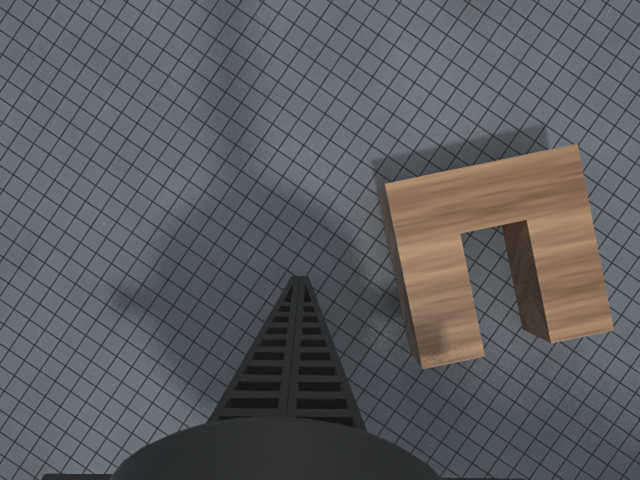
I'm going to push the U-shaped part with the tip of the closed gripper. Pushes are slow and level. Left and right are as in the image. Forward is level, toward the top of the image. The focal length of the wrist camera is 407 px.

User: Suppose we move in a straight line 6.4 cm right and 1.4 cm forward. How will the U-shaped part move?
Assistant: It slides along with almost no turn.

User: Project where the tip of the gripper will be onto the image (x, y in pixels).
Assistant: (450, 253)

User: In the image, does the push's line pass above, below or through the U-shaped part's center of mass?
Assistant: Through it

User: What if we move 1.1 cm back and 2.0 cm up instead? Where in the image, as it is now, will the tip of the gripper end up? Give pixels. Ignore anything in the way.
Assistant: (297, 321)
